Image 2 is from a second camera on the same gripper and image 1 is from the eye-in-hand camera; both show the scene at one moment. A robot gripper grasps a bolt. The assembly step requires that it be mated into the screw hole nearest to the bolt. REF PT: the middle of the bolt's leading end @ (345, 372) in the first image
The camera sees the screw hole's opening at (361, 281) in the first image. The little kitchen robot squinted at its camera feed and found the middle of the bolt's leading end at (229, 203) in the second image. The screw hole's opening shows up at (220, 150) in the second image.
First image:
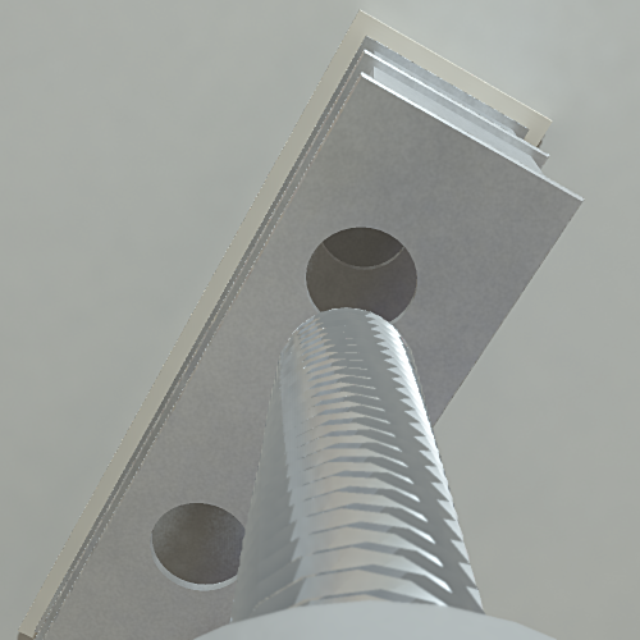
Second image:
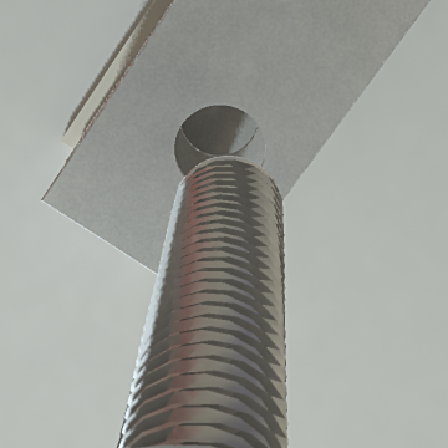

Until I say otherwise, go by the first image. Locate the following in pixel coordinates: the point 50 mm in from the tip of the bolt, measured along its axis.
(352, 529)
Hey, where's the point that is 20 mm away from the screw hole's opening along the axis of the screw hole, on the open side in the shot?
(359, 321)
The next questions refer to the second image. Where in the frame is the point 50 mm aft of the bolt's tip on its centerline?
(214, 347)
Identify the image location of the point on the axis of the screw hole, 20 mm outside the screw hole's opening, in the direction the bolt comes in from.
(220, 171)
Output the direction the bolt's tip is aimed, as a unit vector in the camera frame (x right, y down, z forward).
[0.02, -0.40, 0.92]
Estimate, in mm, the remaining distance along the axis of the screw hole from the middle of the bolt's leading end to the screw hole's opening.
41.3 mm
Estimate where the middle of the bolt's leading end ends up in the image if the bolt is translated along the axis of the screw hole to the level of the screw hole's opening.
(226, 153)
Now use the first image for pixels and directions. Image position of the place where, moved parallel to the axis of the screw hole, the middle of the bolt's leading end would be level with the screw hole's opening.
(352, 278)
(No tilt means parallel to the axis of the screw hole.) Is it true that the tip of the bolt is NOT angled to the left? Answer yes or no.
no
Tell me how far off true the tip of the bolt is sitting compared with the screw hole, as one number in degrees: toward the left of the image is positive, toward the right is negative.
2.1°
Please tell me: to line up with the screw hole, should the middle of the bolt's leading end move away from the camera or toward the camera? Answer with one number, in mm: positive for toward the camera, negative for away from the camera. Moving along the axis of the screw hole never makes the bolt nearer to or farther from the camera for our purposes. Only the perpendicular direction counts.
-0.5
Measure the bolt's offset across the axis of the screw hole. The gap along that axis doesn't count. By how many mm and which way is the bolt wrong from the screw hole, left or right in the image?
1.5 mm left
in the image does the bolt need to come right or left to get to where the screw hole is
right
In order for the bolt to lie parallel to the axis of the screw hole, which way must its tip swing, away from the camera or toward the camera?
toward
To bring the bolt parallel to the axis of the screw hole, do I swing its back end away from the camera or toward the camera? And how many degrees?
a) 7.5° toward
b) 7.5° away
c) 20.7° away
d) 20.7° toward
b
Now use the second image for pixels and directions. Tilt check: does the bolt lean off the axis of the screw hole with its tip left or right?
right
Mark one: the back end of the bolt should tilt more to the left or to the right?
right
